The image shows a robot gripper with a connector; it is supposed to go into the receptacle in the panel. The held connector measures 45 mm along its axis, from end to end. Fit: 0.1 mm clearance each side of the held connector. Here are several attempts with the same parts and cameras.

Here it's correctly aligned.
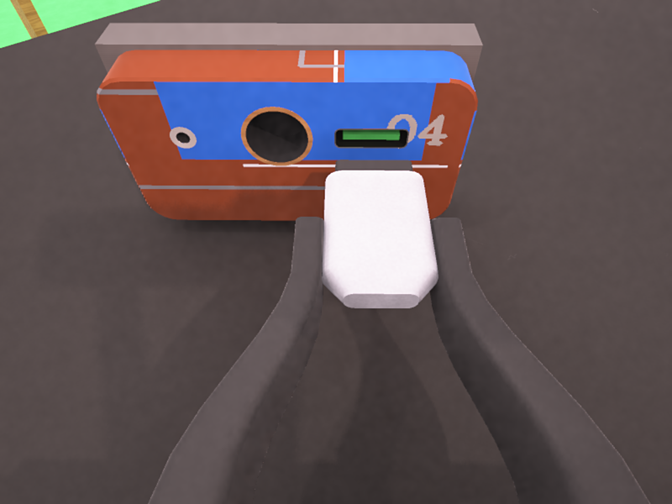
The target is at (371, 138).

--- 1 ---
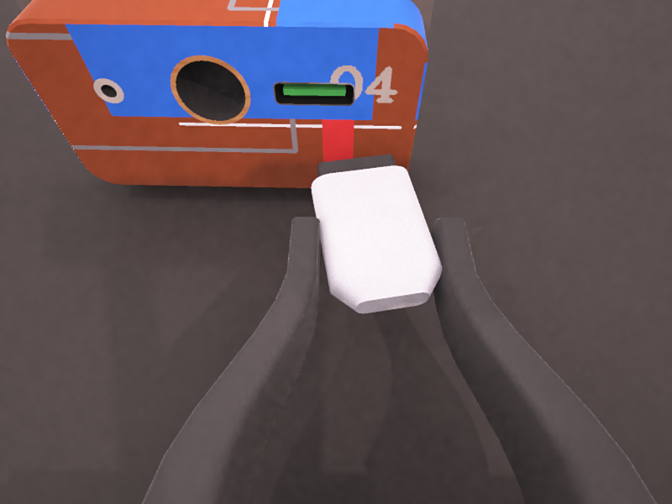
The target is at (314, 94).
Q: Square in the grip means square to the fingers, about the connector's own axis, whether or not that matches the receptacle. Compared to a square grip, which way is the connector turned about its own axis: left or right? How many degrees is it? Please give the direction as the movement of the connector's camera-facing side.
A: 0°
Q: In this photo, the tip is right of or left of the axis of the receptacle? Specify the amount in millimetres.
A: Right, 13 mm
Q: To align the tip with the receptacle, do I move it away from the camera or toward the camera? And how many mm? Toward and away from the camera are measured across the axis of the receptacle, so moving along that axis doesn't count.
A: Toward, 13 mm
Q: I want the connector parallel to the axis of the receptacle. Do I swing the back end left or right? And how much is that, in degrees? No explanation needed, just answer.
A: Left, 11°
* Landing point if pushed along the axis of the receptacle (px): (355, 133)

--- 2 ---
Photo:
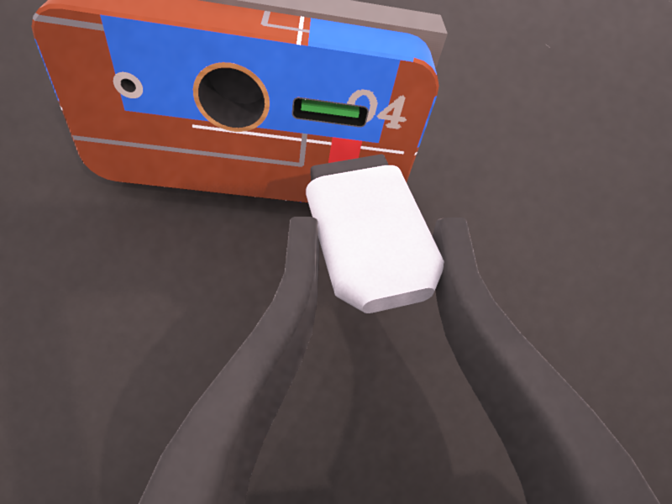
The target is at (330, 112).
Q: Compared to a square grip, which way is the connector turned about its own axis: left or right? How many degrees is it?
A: Right, 1°
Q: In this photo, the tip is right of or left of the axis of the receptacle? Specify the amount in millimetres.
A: Right, 5 mm
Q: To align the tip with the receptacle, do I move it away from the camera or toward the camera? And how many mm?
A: Toward, 7 mm
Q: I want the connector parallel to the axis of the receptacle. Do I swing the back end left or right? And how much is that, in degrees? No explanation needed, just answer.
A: Left, 14°
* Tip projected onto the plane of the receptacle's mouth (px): (346, 132)

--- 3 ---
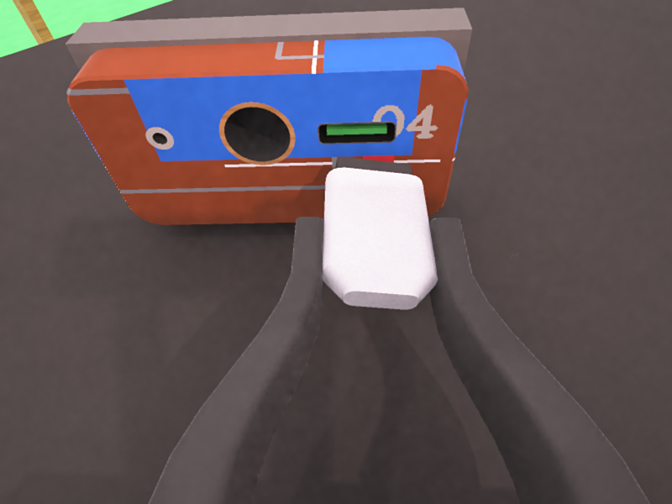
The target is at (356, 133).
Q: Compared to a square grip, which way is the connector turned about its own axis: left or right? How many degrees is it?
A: Right, 7°
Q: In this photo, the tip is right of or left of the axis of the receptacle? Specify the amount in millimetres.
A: Right, 4 mm
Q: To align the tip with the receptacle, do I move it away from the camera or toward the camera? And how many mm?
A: Toward, 6 mm
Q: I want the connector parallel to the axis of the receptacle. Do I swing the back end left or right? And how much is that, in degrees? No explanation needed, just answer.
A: 0°
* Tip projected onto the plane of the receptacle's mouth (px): (372, 150)

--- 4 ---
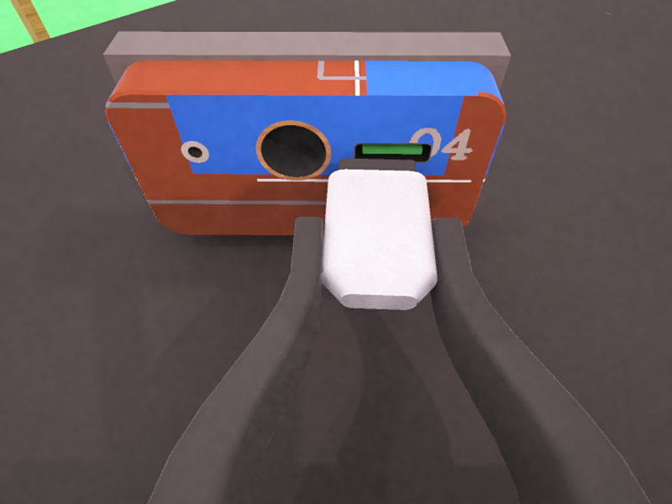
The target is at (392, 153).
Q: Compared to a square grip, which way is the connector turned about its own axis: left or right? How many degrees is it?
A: 0°
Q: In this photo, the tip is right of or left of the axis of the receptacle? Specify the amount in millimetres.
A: Left, 5 mm
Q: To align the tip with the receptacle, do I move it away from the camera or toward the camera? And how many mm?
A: 0 mm
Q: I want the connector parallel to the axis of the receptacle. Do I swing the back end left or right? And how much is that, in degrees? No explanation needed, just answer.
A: Right, 2°
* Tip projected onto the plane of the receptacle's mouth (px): (375, 155)

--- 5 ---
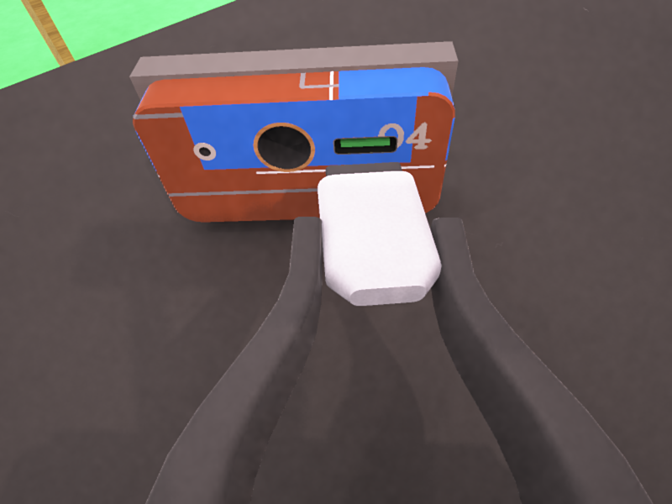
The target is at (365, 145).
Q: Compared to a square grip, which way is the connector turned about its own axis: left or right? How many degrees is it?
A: 0°
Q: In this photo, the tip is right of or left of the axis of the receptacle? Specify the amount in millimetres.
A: Left, 1 mm
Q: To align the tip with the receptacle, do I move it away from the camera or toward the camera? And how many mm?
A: Away, 13 mm
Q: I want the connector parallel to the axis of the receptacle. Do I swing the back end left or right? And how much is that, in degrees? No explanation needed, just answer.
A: Left, 6°
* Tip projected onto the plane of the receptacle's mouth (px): (360, 114)
